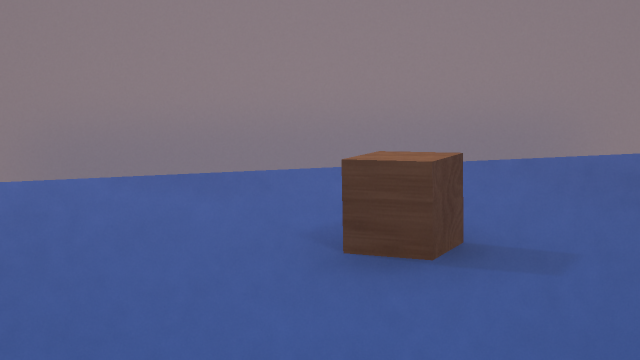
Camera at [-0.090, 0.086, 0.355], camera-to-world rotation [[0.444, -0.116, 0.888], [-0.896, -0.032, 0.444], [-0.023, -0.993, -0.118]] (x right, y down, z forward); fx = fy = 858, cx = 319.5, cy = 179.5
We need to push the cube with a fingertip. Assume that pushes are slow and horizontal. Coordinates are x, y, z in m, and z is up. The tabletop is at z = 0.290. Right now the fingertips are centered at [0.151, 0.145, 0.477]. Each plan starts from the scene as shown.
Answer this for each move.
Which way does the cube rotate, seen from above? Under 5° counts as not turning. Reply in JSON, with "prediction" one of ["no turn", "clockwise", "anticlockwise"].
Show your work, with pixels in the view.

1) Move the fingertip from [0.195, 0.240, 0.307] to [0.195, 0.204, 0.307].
Center of mass: [404, 202]
Path: [293, 204] to [379, 209]
Looking along the push, its line passes 0.017 m right of the center of mass.
Pushing on the right turns it counterclockwise.
Answer: {"prediction": "anticlockwise"}

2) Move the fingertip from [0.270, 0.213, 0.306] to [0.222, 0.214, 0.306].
Center of mass: [404, 202]
Path: [425, 186] to [383, 201]
Looking along the push, its line passes 0.013 m right of the center of mass.
Pushing on the right turns it counterclockwise.
Answer: {"prediction": "anticlockwise"}

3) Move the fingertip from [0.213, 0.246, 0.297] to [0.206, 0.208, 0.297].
Center of mass: [404, 202]
Path: [301, 221] to [380, 230]
Looking along the push, its line passes 0.007 m right of the center of mass.
Pushing on the right turns it counterclockwise.
Answer: {"prediction": "anticlockwise"}

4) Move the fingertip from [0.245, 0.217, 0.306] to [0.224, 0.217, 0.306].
Center of mass: [404, 202]
Path: [396, 193] to [376, 200]
Looking along the push, its line passes 0.017 m right of the center of mass.
Pushing on the right turns it counterclockwise.
Answer: {"prediction": "anticlockwise"}
